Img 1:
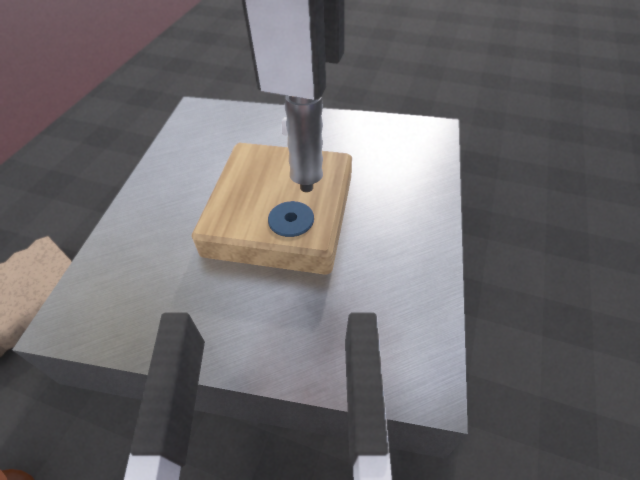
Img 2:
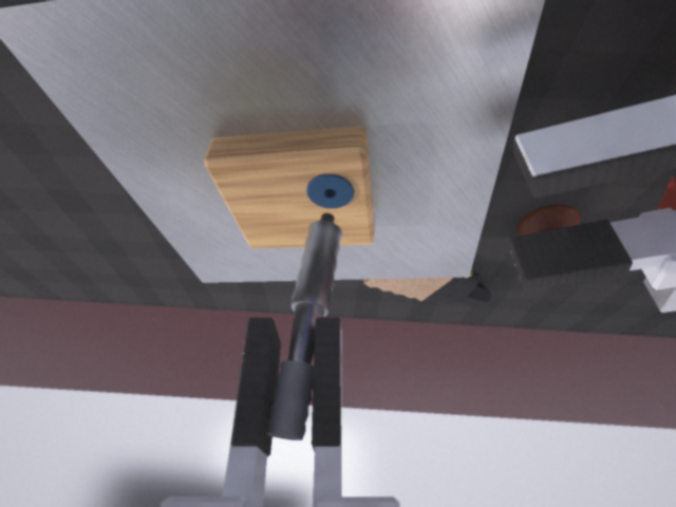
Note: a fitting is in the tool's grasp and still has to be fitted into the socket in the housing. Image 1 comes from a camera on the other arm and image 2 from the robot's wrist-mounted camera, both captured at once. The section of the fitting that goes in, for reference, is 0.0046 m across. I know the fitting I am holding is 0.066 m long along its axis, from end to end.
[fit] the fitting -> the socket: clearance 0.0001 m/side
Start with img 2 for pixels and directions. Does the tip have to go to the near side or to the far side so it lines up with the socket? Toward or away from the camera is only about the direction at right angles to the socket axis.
Far side

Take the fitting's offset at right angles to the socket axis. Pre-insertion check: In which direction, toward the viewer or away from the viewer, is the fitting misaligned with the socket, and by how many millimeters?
Toward the viewer, 7.6 mm
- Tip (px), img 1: (306, 188)
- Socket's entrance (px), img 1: (290, 217)
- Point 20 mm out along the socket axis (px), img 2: (326, 236)
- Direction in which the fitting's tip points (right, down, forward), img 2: [0.14, -0.82, 0.56]
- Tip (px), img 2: (327, 217)
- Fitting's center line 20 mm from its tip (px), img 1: (304, 137)
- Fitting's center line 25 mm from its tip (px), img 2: (315, 283)
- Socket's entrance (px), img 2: (330, 193)
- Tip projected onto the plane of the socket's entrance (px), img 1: (309, 222)

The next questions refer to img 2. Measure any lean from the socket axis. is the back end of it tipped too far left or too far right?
left
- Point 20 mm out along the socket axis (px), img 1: (286, 177)
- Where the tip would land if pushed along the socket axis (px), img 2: (331, 178)

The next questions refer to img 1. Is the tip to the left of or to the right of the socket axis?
Right
